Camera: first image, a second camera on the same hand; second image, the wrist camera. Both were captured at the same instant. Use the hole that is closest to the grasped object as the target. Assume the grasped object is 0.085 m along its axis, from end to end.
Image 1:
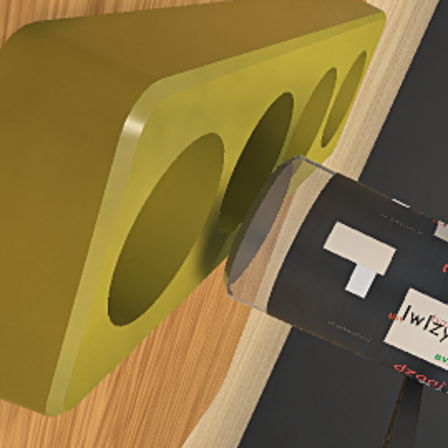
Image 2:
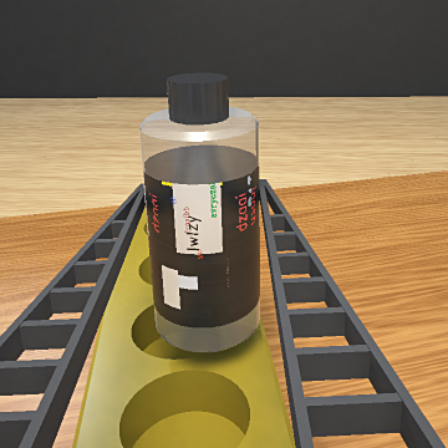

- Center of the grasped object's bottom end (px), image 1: (259, 222)
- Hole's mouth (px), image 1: (257, 164)
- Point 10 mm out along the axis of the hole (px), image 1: (298, 182)
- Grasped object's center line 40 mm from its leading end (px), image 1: (418, 295)
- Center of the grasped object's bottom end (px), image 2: (208, 320)
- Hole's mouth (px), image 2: (182, 324)
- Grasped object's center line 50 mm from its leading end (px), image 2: (202, 188)
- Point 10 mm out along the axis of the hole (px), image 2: (181, 300)
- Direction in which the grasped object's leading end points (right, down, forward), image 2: [0.01, 0.95, 0.31]
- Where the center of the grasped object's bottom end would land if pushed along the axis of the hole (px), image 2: (209, 337)
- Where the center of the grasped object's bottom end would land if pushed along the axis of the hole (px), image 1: (231, 210)
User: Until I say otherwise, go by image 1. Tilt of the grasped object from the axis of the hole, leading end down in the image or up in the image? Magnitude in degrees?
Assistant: Up, 1 degree
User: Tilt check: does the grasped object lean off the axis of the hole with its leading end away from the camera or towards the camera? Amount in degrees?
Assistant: Away, 1 degree
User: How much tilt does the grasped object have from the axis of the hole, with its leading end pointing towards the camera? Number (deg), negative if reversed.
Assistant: -1
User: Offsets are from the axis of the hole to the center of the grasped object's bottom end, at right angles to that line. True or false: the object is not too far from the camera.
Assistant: True
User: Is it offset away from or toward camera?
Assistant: Toward
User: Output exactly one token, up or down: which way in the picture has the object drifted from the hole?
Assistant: down
